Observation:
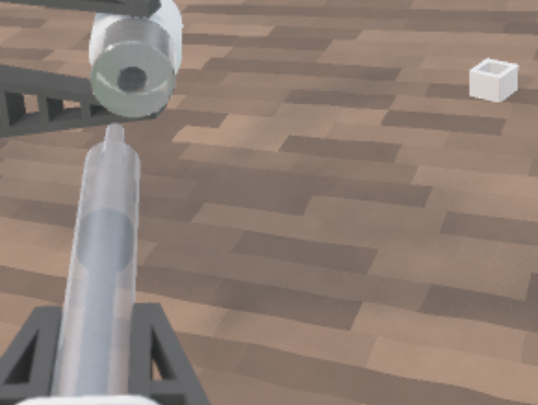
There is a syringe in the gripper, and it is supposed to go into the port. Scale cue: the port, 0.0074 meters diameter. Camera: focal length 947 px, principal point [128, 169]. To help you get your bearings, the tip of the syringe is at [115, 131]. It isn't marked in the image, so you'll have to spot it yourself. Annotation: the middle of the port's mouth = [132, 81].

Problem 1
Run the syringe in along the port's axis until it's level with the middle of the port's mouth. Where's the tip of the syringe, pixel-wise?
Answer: [119, 98]
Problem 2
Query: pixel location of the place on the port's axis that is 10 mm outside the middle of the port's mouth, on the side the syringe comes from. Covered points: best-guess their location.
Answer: [130, 101]
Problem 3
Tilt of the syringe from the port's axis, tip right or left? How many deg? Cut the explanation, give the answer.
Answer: left, 1°
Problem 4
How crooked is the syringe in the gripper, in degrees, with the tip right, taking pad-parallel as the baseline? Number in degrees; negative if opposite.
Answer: 0
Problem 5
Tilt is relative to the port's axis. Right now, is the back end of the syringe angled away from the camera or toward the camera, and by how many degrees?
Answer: Toward the camera, 4 degrees
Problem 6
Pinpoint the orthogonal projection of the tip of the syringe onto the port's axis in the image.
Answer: [129, 113]
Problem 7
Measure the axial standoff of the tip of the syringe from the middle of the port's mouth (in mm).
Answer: 15.8 mm
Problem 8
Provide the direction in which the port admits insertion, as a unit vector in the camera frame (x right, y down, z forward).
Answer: [0.05, -0.53, 0.85]
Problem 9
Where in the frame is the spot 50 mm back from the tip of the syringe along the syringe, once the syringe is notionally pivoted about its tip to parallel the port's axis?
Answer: [98, 271]
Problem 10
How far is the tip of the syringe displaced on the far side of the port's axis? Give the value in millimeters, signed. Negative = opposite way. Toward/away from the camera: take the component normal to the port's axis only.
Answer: 4.9
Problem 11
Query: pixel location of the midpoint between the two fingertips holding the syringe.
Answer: [99, 321]
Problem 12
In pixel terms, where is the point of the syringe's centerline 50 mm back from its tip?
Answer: [104, 257]
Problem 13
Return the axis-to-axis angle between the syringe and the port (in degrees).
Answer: 4°
